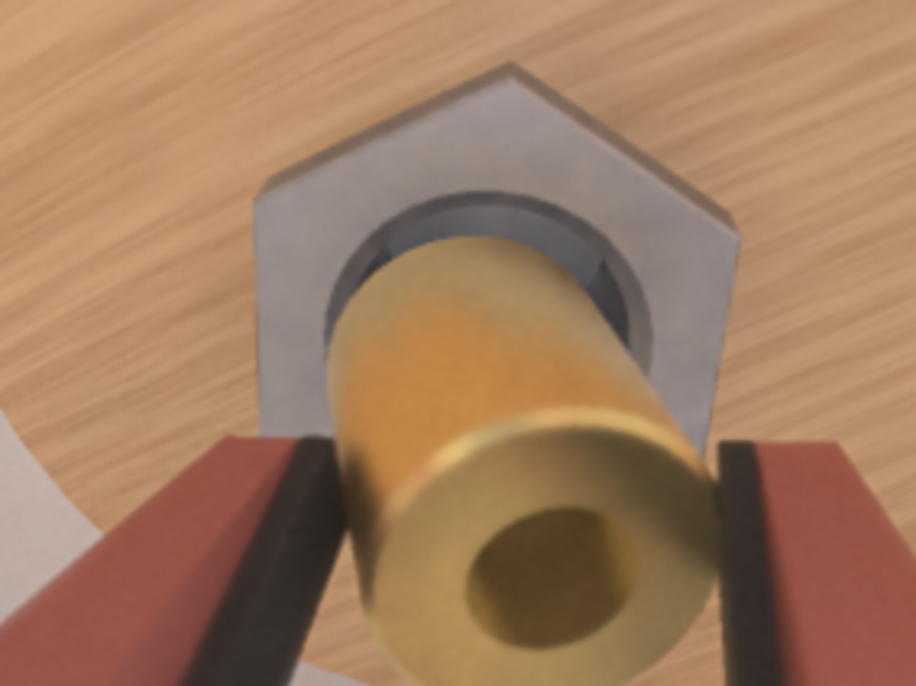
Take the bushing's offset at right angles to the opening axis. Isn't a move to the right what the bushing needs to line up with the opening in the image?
Yes
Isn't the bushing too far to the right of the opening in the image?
No
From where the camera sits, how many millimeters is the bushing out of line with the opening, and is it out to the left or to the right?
1 mm, to the left
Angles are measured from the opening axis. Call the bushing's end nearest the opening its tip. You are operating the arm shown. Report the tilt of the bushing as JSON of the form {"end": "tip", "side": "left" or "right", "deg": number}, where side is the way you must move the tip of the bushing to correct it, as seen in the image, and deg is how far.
{"end": "tip", "side": "right", "deg": 12.7}
